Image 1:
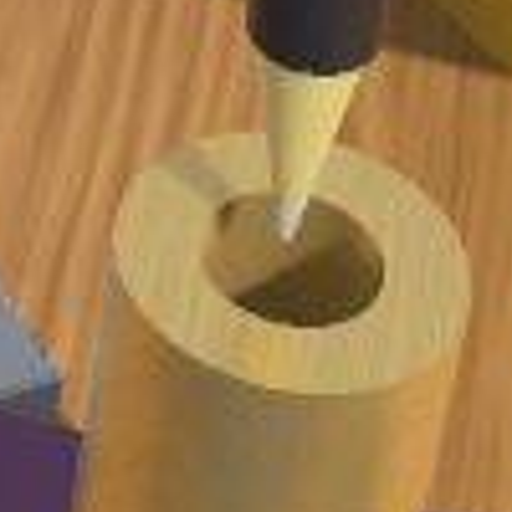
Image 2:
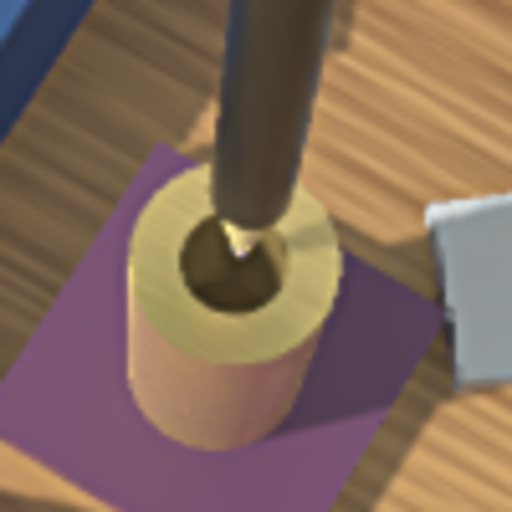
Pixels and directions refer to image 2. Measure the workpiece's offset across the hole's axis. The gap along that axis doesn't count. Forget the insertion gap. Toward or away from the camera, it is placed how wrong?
Too far away from the camera

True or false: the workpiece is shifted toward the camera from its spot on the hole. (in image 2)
False

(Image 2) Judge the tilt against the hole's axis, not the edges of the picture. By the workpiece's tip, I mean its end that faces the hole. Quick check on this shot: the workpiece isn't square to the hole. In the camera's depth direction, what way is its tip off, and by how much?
Toward the camera, 2°

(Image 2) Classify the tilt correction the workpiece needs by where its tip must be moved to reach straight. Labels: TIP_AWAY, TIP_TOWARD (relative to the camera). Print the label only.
TIP_AWAY

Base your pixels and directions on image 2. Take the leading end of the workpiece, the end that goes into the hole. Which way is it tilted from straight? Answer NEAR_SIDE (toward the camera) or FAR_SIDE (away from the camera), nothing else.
NEAR_SIDE
